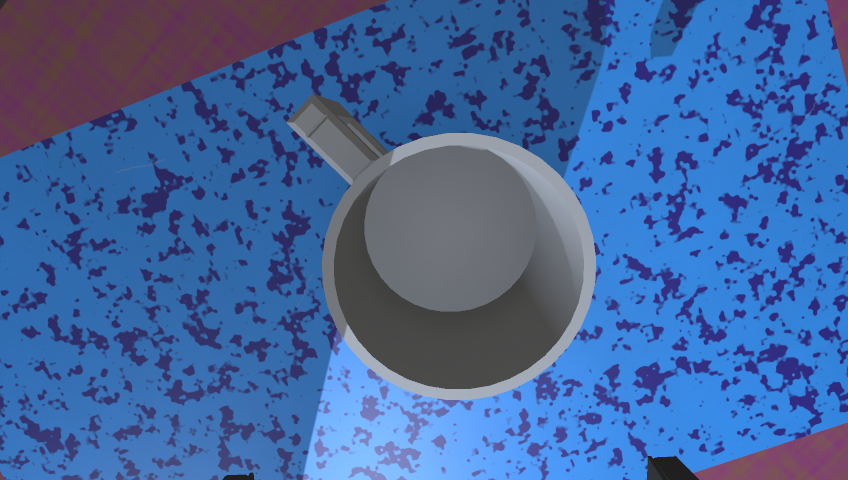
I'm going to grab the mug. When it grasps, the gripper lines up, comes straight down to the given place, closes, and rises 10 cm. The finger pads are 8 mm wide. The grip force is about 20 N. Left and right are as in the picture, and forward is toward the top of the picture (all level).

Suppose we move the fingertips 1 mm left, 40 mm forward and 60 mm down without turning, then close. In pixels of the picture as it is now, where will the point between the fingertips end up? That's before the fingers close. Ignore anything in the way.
(442, 265)

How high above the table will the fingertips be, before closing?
63 mm

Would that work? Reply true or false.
true
